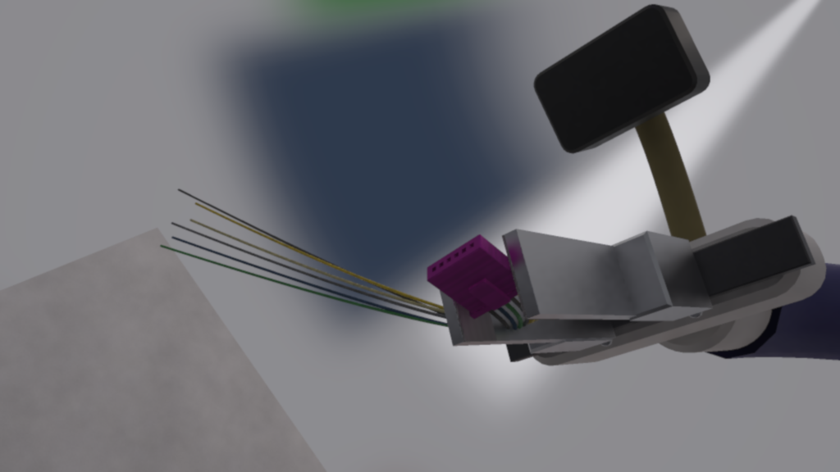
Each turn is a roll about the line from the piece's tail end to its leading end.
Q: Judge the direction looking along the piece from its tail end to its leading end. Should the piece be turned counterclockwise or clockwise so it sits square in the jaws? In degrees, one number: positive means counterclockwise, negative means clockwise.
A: 9.2
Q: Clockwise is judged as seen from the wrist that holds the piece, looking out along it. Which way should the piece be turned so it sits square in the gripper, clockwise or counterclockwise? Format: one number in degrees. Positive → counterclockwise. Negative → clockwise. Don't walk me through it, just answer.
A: 9.2
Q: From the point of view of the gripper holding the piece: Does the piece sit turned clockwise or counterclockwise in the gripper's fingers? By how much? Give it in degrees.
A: 9.2° clockwise
